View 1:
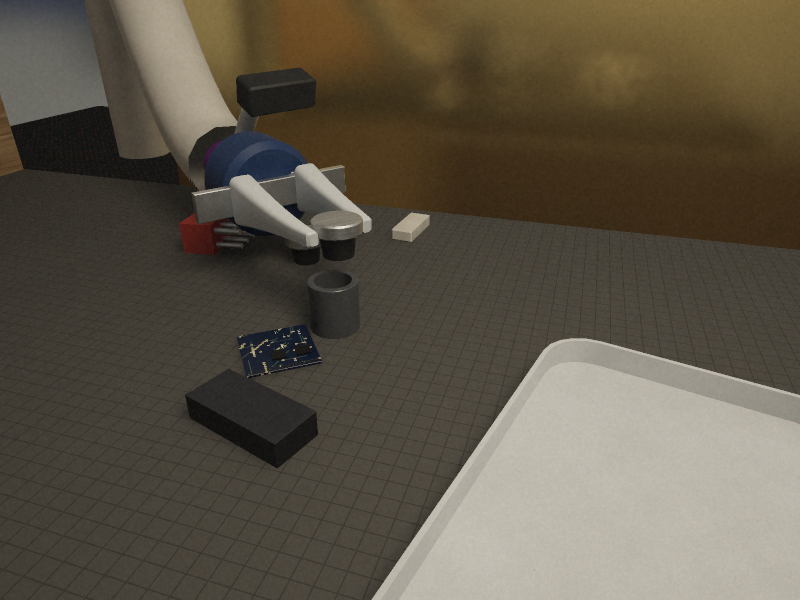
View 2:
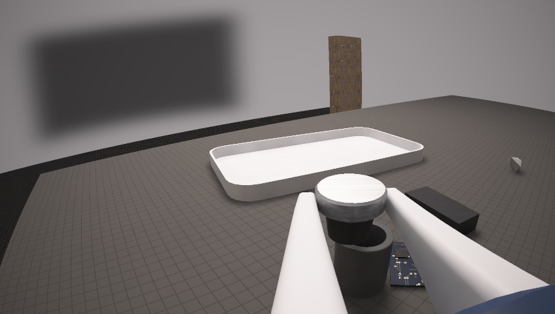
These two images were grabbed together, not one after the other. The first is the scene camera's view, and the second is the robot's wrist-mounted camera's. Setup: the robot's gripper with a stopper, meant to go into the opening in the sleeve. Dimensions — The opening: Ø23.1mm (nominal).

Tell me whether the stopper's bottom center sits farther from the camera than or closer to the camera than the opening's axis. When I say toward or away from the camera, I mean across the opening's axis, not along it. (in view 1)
farther
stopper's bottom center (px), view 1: [338, 254]
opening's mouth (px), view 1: [332, 280]
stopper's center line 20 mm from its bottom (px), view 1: [337, 224]
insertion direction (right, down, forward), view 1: [0.00, 0.88, 0.47]
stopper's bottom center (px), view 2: [348, 232]
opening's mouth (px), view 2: [364, 234]
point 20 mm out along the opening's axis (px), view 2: [368, 200]
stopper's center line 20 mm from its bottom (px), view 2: [351, 194]
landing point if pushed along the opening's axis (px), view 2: [347, 248]
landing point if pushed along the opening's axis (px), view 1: [339, 268]

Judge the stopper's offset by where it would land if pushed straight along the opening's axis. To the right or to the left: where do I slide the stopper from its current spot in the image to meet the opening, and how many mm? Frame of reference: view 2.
To the right, 8.1 mm

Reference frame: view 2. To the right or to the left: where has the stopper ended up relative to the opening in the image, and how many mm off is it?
To the left, 8.1 mm
